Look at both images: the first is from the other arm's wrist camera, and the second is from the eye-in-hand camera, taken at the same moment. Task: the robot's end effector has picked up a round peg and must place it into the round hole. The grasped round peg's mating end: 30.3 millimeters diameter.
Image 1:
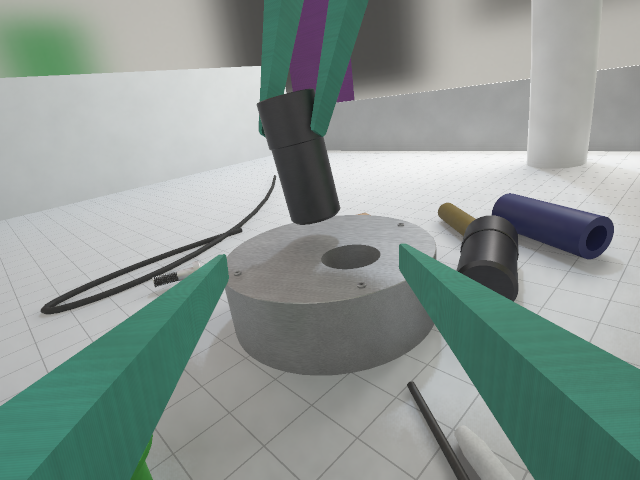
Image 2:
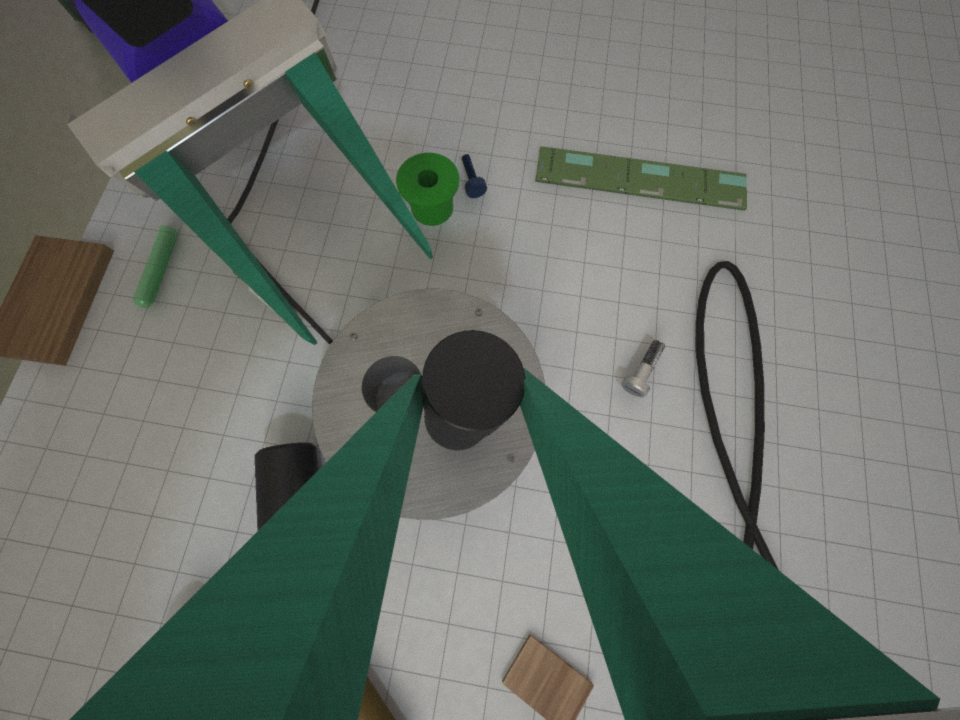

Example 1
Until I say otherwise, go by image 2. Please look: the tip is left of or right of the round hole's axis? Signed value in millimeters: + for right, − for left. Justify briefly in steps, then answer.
Tip at x=457, y=417, round hole at x=392, y=385
Gap along the axis ≈ 12.8 mm
Pushed straight in, it lands at x=458, y=421
Its miss has a component of 67.0 px right
Scale that way ≈ 2.0 px/mm
Offset = 67.0 / 2.0 = 33.5 mm
So: 33.5
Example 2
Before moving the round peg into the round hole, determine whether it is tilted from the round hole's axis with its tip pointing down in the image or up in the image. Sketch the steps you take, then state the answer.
Tip at x=457, y=417
50 mm back along its center line: x=468, y=392
If it were straight, that would be at x=451, y=397
The difference has a component of 4.8 px up in the image
At about 2.8 px/mm, that's 4.8 / 2.8 = 1.7 mm
Its upper end leans asin(1.7 / 50) = 2° that way, so its tip points down in the image
So: Down
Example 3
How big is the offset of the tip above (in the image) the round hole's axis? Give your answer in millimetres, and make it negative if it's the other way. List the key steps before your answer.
Tip at x=457, y=417, round hole at x=392, y=385
Gap along the axis ≈ 12.8 mm
Pushed straight in, it lands at x=458, y=421
Its miss has a component of 35.9 px down in the image
Scale that way ≈ 1.98 px/mm
Offset = 35.9 / 1.98 = 18.1 mm
So: -18.1
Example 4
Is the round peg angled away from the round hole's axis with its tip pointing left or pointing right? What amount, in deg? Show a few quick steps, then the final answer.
Tip at x=457, y=417
50 mm back along its center line: x=468, y=392
If it were straight, that would be at x=451, y=397
The difference has a component of 17.1 px right
At about 2.85 px/mm, that's 17.1 / 2.85 = 6.0 mm
Its upper end leans asin(6.0 / 50) = 7° that way, so its tip points left
So: 7 degrees left
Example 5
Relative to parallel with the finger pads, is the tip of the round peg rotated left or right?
Left
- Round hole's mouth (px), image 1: x=350, y=256
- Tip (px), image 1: x=316, y=216
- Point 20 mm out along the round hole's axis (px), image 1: x=346, y=219
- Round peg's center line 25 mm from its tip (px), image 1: x=306, y=176
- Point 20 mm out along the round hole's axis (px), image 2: x=384, y=376
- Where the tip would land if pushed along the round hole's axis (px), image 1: x=319, y=236
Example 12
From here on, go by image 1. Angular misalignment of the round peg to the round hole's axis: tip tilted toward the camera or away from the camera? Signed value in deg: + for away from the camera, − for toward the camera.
-3
